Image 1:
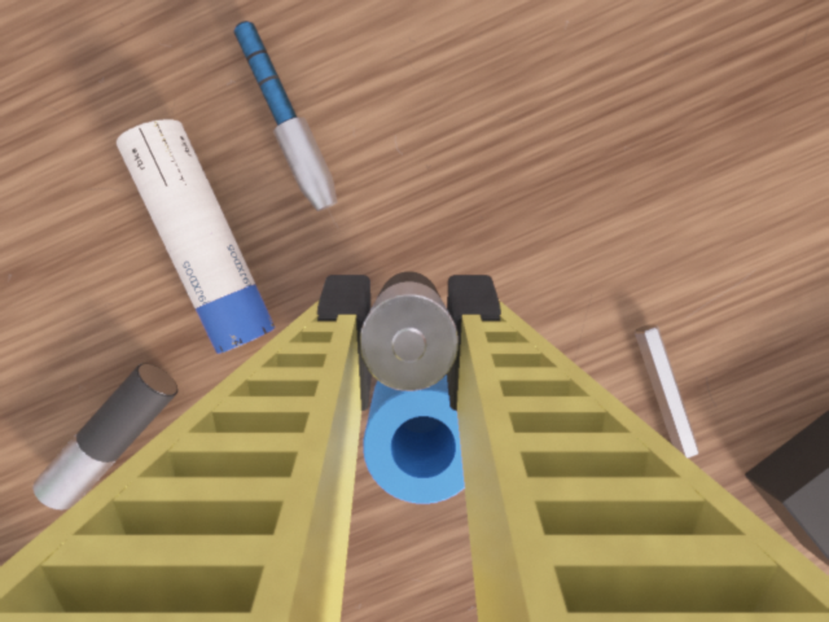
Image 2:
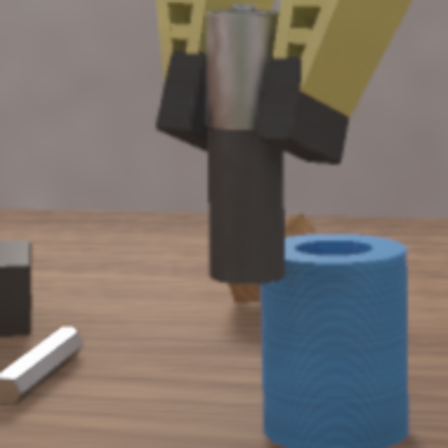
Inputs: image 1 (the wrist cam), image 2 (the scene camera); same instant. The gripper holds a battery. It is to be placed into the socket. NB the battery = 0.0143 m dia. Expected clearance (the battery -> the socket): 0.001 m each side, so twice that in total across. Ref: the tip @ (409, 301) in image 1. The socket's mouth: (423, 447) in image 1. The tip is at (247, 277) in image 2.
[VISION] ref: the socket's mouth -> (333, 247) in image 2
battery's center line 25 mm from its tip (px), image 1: (409, 317)
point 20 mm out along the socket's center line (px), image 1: (425, 484)
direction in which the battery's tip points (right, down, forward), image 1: [0.00, -0.13, 0.99]
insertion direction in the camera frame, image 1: [0.00, -0.13, 0.99]
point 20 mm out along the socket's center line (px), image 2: (332, 151)
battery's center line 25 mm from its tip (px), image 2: (245, 144)
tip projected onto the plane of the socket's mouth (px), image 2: (247, 283)
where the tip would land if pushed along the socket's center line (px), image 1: (409, 300)

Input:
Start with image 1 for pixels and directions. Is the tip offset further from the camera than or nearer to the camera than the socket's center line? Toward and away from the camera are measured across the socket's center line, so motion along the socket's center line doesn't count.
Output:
nearer

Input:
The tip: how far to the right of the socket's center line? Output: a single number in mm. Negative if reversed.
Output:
-1.6

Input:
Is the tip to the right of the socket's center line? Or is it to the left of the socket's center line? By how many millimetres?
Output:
left, 1.6 mm
